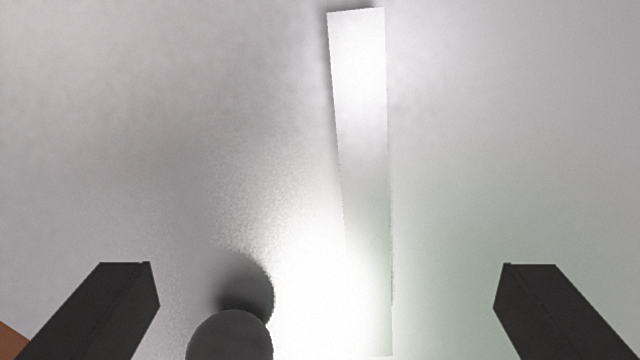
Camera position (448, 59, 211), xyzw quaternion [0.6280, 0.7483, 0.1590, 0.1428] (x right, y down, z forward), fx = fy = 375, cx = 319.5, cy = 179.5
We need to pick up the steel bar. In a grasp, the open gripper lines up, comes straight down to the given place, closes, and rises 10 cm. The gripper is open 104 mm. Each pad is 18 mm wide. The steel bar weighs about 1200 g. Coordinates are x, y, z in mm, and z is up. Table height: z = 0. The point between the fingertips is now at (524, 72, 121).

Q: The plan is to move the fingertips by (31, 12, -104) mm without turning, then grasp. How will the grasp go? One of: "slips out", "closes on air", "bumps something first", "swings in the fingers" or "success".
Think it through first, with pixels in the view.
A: Open fingertips: (248, 210) and (424, 210)
Their height above the table: 17 mm
Way in: clear.
The fingers overlap it by 12 mm from their tips.
Width at the pads: 25 mm
Once gripped, the pads press on it head-on.
Weight: about 1200 g
Center of mass: (364, 208), 1 mm horizontally from the middle of where it's gripped
The pads can hold that.
Answer: success

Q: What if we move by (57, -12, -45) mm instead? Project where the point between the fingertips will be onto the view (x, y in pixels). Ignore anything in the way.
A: (278, 311)

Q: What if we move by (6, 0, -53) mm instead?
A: (323, 215)

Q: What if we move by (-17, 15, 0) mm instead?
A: (385, 246)

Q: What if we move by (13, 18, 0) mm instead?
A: (371, 324)

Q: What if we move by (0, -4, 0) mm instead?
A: (311, 282)

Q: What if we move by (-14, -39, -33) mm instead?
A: (225, 177)

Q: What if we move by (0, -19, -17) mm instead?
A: (271, 242)
